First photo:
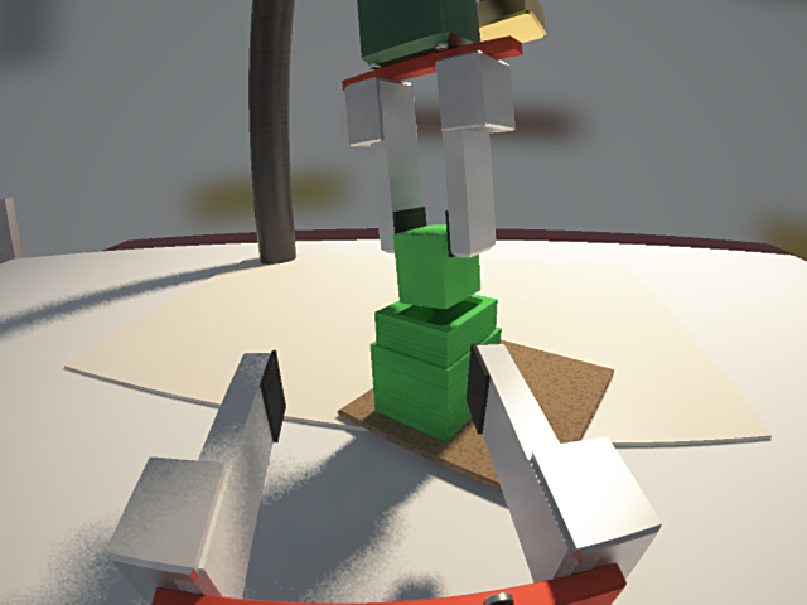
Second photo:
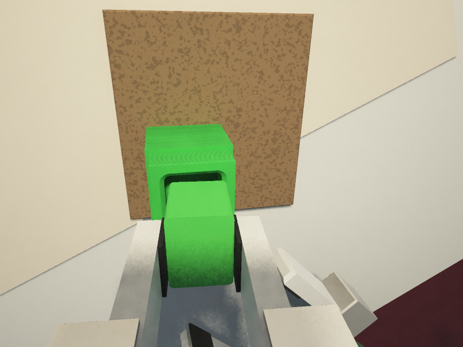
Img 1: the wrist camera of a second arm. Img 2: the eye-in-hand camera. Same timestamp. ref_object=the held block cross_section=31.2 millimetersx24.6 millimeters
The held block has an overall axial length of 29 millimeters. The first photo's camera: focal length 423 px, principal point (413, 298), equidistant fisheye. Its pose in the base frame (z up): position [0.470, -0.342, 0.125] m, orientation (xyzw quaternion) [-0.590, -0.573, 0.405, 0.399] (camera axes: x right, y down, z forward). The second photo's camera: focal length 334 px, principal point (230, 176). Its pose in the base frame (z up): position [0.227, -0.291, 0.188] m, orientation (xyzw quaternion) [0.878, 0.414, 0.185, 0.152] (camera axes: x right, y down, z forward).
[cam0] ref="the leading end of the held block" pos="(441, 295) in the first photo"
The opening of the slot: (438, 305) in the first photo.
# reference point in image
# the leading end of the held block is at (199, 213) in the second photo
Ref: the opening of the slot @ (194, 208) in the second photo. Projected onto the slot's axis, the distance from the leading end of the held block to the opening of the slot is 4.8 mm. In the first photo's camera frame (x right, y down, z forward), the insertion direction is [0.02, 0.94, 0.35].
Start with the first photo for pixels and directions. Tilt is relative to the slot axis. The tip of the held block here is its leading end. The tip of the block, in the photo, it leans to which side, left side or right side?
right
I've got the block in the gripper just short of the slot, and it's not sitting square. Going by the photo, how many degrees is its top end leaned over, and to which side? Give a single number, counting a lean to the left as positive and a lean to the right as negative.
4°
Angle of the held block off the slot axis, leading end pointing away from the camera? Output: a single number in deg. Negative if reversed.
-4
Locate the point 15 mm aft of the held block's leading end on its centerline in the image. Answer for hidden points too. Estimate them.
(439, 262)
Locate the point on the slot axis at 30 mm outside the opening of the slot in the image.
(438, 239)
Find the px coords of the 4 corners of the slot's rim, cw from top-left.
(393, 310), (434, 289), (481, 300), (442, 324)
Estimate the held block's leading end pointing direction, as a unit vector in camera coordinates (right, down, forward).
[0.08, 0.96, 0.28]
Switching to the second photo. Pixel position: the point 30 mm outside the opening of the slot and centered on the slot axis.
(203, 248)
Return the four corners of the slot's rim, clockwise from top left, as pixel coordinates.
(163, 178), (222, 174), (222, 234), (168, 240)
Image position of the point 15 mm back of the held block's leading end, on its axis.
(199, 231)
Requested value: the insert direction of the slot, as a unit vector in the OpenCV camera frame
[-0.20, -0.42, 0.89]
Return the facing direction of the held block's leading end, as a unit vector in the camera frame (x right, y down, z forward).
[-0.10, -0.40, 0.91]
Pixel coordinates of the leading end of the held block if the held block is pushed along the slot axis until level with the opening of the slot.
(198, 207)
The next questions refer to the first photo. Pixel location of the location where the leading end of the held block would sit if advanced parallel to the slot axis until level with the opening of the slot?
(441, 306)
